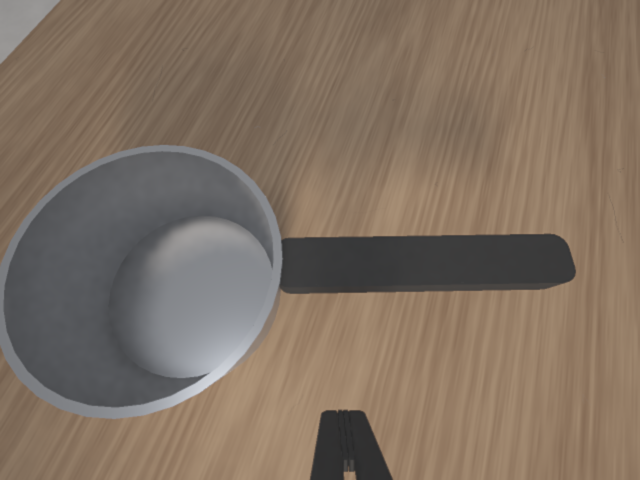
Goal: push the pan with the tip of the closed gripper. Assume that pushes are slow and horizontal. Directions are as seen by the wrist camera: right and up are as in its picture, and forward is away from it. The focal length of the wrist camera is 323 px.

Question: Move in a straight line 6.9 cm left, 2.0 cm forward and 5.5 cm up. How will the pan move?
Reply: It slides along with almost no turn.

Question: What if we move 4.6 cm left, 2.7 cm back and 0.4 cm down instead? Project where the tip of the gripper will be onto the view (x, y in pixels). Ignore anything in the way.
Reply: (197, 474)
